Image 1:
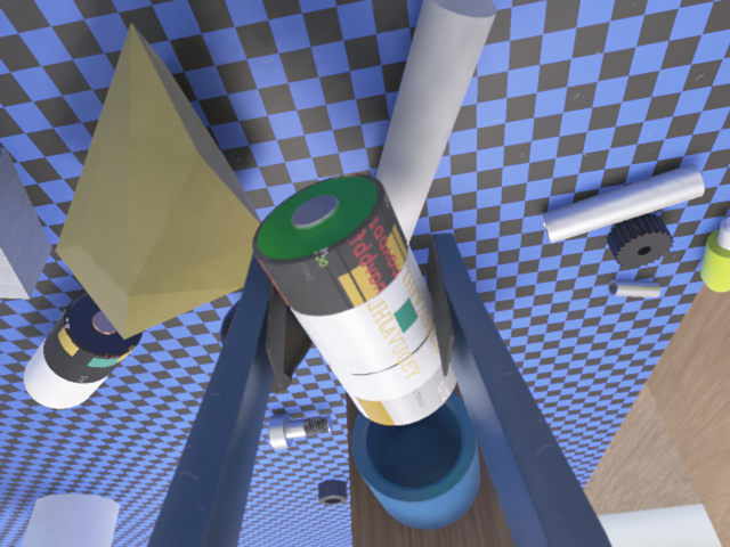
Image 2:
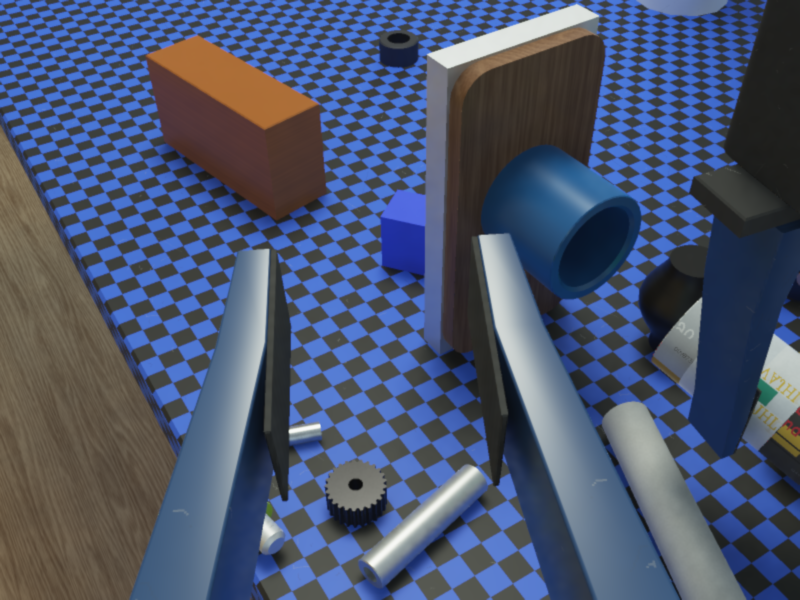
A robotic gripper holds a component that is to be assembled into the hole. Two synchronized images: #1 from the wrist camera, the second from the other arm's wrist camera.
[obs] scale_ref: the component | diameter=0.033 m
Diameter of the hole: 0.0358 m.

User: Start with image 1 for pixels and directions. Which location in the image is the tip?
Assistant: (404, 376)
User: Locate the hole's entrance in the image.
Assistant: (412, 436)
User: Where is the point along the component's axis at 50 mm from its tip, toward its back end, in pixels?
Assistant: (335, 250)
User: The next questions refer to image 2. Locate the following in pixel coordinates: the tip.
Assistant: (683, 325)
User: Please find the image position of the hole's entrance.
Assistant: (597, 249)
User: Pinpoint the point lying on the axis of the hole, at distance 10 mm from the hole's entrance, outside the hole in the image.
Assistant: (615, 263)
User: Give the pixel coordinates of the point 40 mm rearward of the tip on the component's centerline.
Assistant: (780, 403)
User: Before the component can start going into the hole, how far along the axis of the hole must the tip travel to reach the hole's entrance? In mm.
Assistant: 47.3 mm
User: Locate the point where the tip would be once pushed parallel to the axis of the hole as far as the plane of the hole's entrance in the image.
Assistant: (588, 253)
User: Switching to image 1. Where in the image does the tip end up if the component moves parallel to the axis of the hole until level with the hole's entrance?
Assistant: (423, 434)
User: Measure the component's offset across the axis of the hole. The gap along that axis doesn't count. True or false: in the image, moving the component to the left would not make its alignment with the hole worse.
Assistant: True
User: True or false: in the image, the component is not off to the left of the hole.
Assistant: True
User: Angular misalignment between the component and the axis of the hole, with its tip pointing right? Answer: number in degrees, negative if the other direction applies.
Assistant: 7
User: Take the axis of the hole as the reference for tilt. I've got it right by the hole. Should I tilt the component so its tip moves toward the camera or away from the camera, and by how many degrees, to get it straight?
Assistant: Tip away from the camera, 14°
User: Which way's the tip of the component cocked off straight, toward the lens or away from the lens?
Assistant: Toward
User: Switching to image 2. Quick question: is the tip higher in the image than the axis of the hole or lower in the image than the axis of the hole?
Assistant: Lower
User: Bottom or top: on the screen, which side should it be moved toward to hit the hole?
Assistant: top
